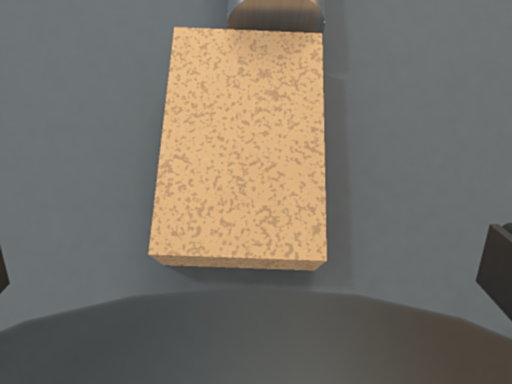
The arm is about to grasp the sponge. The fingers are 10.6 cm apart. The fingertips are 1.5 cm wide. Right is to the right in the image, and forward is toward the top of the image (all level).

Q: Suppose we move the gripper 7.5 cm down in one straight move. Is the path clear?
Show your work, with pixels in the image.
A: Path of the gripper's tip: [245, 253] to [245, 284]
Height above the table: 7.4 cm to -0.1 cm
After 7.1 cm, a finger hits the table at [383, 297].
Answer: No.
